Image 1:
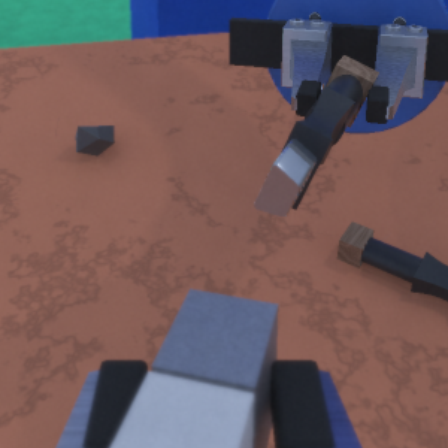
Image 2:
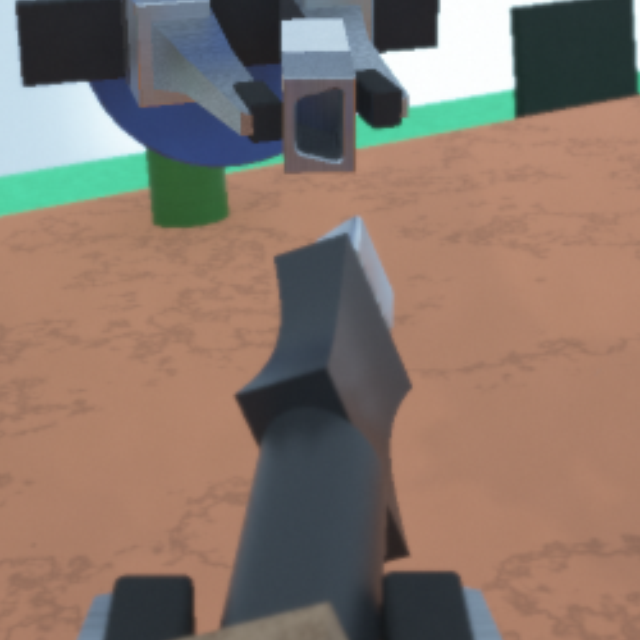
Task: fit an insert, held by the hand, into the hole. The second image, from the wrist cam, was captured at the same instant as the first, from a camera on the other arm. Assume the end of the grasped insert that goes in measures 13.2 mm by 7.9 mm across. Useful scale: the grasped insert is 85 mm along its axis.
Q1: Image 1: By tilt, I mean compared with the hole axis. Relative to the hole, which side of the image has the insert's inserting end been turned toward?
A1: Left

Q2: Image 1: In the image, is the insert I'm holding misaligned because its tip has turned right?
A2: No

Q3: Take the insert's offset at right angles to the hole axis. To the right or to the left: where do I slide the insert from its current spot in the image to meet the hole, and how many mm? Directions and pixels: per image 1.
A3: To the right, 2 mm

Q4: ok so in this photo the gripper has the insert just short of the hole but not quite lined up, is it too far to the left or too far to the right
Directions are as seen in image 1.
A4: too far to the left

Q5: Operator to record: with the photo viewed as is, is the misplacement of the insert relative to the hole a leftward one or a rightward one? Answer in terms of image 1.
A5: Leftward

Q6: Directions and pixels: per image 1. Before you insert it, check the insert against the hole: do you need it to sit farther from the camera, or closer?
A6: Closer

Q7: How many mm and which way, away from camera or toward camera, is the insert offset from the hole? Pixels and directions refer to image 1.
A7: 2 mm away from the camera.

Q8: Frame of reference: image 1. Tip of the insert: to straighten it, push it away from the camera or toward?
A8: Toward
